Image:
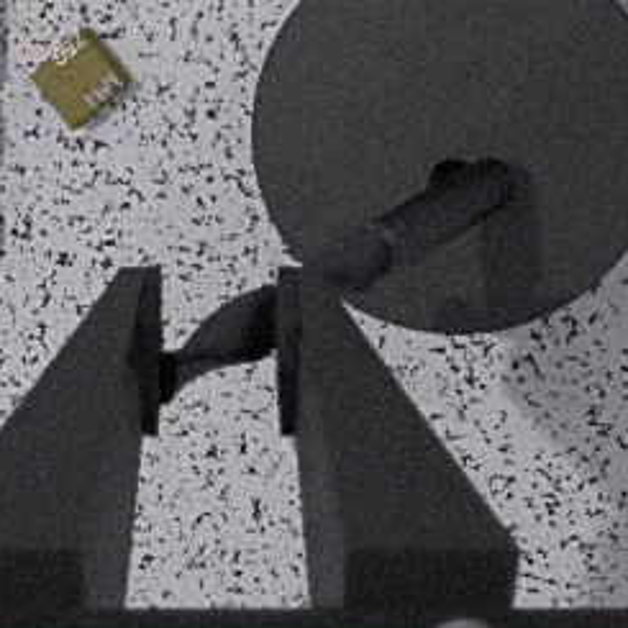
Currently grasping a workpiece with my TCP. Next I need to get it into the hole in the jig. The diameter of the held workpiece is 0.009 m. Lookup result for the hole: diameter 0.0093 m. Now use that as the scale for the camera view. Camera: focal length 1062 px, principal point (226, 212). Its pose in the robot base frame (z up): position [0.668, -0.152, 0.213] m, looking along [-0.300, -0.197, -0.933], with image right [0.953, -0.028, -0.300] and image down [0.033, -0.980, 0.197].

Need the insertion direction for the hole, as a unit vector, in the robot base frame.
[0.00, 0.00, -1.00]
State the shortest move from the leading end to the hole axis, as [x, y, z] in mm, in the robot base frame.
[-7.1, -1.3, 0.0]
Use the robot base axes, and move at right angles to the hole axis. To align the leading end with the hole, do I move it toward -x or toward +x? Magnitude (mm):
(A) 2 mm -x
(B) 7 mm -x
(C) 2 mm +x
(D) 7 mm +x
B
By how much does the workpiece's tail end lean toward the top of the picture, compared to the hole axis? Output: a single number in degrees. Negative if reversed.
-10
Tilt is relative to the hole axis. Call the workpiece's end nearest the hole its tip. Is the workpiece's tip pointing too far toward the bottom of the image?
No
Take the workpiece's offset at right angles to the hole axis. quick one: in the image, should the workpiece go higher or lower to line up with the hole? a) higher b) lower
b
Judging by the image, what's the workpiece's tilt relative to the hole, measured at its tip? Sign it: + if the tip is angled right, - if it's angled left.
25°
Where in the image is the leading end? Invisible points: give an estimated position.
(494, 181)
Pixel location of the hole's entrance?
(454, 184)
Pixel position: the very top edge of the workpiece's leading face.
(493, 161)
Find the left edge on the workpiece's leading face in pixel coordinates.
(475, 177)
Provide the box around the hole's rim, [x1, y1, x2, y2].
[427, 158, 481, 210]
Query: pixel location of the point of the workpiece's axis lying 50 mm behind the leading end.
(312, 290)
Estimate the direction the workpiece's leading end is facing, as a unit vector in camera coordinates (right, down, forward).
[0.67, -0.32, 0.67]
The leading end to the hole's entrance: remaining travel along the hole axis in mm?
Hard to tell when looking along the axis: about 0 to 12 mm. A look from the side would settle it.
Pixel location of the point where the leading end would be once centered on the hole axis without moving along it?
(452, 187)
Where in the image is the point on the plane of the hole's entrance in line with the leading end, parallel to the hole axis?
(495, 178)
